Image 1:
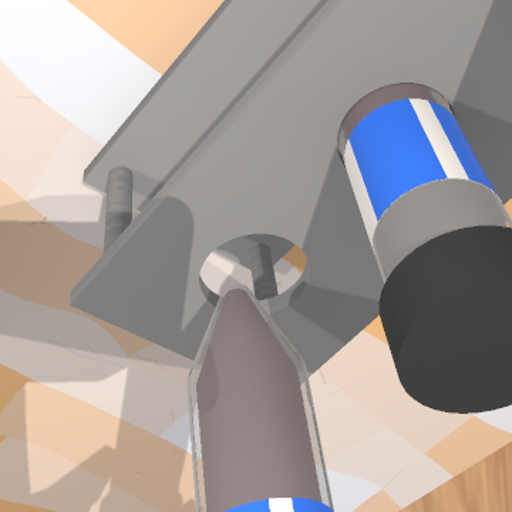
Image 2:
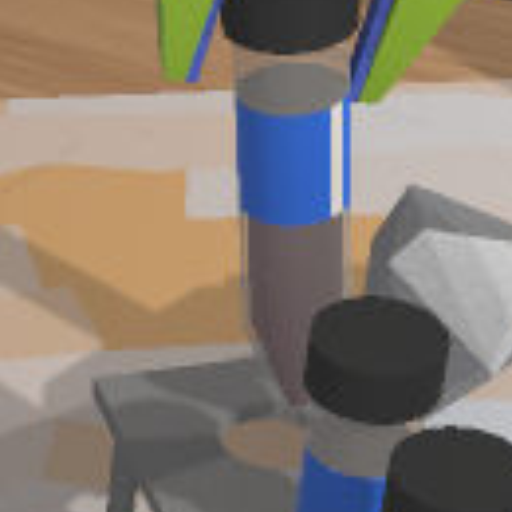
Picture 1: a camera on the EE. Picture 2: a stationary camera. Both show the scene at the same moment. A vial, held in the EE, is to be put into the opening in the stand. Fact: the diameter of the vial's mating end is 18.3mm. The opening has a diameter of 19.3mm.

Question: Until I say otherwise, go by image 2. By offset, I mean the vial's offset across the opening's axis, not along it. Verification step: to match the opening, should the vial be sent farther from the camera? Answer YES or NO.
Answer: NO
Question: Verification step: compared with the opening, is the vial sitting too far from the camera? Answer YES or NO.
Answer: YES
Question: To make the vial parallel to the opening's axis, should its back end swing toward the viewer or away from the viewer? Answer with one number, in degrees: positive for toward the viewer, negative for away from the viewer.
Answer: 3
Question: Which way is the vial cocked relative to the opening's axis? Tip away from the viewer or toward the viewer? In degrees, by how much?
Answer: Toward, 3°
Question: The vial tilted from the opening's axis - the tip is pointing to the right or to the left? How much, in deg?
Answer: Right, 8°
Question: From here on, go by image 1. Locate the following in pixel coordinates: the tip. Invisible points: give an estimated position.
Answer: (235, 292)
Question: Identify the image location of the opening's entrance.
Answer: (255, 276)
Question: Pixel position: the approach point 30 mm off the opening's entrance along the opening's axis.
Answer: (276, 417)
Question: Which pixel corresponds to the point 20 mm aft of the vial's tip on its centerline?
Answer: (249, 397)
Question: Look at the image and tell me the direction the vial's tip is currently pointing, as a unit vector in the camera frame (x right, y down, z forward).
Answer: [-0.15, -0.69, 0.71]
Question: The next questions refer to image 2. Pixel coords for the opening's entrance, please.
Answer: (274, 435)
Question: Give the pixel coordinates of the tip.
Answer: (298, 403)
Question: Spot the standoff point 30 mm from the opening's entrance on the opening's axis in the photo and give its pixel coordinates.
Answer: (294, 289)
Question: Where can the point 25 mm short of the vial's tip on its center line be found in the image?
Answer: (295, 276)
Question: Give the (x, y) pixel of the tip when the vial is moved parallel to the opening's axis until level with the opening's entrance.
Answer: (294, 429)
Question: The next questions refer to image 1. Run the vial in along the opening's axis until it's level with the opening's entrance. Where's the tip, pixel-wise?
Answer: (232, 270)
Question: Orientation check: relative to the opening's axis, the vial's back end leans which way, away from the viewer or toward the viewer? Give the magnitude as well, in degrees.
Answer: Away, 8°
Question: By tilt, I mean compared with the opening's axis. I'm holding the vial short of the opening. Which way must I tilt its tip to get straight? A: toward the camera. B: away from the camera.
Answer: B
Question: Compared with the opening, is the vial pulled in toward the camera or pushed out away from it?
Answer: Pulled in
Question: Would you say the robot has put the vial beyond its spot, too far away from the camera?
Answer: No
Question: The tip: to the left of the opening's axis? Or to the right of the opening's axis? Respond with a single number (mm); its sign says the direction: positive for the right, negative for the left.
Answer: -3.6
